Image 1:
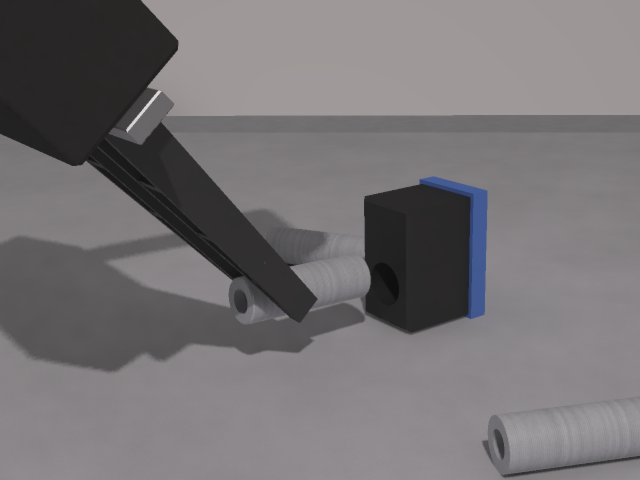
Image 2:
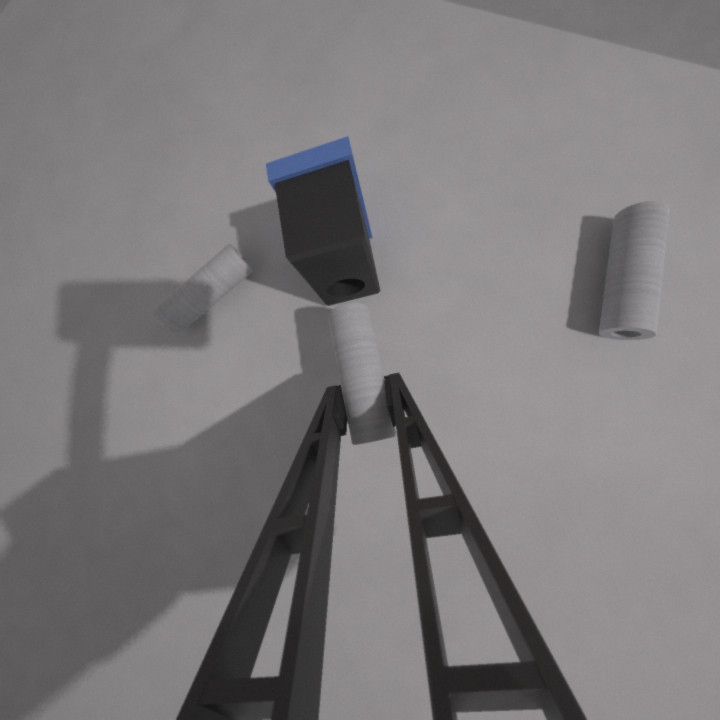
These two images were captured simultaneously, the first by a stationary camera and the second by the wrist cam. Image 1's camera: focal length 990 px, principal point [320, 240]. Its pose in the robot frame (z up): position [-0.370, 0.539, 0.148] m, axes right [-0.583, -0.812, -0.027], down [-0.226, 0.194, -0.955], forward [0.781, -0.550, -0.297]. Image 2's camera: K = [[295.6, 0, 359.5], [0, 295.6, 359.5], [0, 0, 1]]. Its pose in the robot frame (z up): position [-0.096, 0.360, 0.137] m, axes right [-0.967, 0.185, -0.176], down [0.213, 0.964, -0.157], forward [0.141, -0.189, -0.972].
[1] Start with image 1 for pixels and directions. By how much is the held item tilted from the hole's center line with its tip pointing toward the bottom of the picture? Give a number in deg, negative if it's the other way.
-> 2
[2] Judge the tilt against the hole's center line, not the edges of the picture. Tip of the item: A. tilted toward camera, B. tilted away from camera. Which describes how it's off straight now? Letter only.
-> B
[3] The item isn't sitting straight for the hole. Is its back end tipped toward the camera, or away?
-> Toward
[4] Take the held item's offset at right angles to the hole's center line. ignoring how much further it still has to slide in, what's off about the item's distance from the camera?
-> it's too close
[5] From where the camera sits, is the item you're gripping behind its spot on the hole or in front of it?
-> In front
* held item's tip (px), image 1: [356, 275]
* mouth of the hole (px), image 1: [384, 284]
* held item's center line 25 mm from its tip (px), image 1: [304, 287]
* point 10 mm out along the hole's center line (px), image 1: [365, 289]
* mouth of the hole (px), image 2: [346, 288]
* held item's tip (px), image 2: [348, 312]
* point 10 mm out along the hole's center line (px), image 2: [350, 308]
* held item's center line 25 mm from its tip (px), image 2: [359, 368]
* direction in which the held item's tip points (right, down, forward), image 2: [-0.20, -0.95, 0.24]
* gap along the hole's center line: 14 mm
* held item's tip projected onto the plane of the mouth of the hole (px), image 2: [342, 282]
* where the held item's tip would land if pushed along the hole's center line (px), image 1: [384, 267]
